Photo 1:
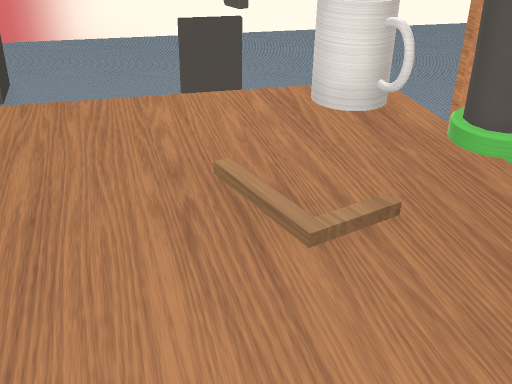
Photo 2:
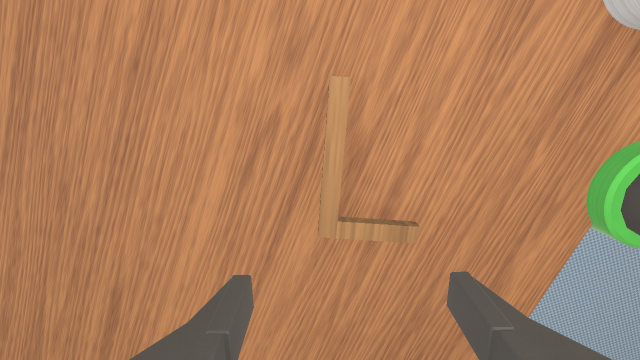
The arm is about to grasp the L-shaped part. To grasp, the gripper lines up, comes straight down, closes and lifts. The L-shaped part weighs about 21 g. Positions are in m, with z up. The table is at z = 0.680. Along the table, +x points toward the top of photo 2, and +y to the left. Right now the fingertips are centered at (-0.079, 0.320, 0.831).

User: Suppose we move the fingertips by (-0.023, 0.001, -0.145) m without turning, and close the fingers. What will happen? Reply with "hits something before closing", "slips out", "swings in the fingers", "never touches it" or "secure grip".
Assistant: secure grip

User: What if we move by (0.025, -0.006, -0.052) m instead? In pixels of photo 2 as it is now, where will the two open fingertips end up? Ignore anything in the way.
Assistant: (281, 187) and (424, 185)

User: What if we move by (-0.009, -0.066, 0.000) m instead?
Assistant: (425, 312) and (617, 309)

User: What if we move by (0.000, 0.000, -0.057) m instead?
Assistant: (274, 228) and (407, 226)
